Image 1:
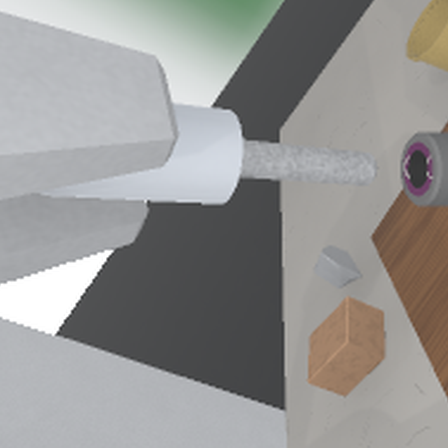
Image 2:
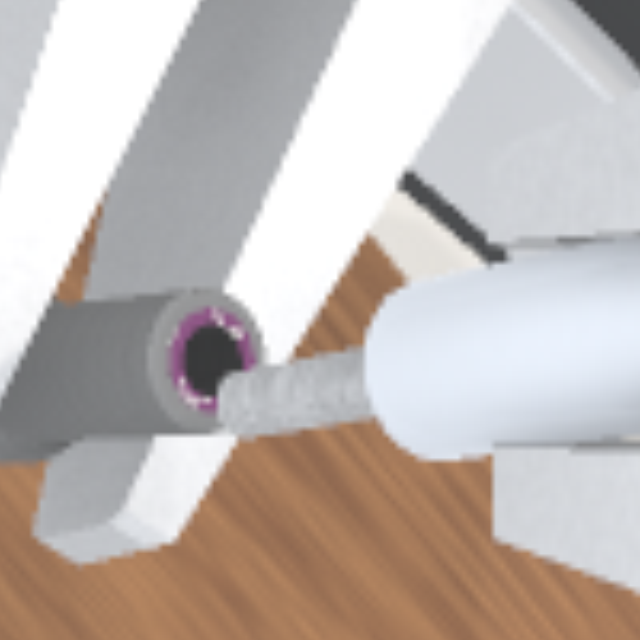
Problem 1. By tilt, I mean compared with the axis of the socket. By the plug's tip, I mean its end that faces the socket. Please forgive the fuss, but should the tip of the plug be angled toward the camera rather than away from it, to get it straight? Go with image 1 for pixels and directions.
Yes
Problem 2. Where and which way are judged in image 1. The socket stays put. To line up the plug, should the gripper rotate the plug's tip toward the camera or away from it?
Rotate the tip 2° toward the camera.
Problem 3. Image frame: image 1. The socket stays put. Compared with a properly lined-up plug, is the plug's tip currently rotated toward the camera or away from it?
The tip is rotated 2° away from the camera.
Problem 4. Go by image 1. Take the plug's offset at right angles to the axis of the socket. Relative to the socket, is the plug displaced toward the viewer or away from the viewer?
Away from the viewer
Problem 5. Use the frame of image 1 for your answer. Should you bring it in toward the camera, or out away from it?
In toward the camera
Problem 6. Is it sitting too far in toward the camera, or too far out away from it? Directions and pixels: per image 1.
Too far out away from it
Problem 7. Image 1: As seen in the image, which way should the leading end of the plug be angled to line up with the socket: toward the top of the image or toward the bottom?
top
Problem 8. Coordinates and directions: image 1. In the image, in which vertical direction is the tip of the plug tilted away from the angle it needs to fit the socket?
Down
